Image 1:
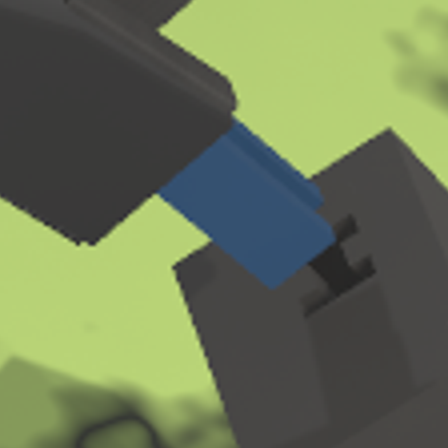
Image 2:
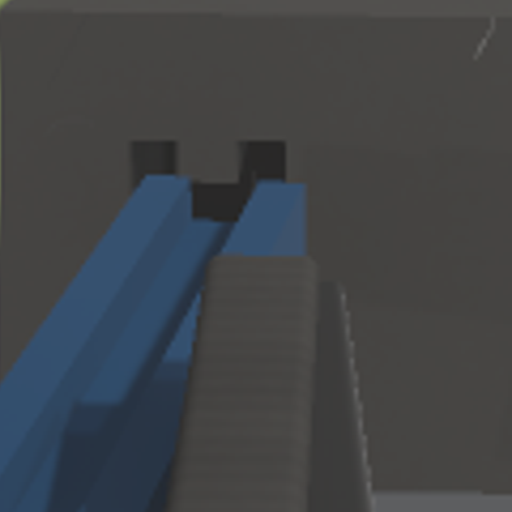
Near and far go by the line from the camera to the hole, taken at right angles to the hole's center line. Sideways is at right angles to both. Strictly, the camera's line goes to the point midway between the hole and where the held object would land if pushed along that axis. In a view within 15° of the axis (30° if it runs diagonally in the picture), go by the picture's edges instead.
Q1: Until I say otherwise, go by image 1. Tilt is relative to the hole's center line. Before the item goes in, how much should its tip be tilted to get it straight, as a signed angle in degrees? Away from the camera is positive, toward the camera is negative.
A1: +10°

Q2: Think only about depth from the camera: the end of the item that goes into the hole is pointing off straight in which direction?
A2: Toward the camera

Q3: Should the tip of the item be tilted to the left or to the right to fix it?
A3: The tip should be tilted to the left.

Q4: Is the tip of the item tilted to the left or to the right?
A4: The tip is tilted to the right.

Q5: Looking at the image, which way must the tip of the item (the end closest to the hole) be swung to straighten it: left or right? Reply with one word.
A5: left

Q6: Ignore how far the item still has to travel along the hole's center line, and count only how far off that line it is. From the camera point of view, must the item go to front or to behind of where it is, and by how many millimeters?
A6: To behind, 1.8 mm

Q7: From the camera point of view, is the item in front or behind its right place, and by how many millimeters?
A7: In front, 1.8 mm

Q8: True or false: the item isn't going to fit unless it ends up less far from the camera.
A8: False
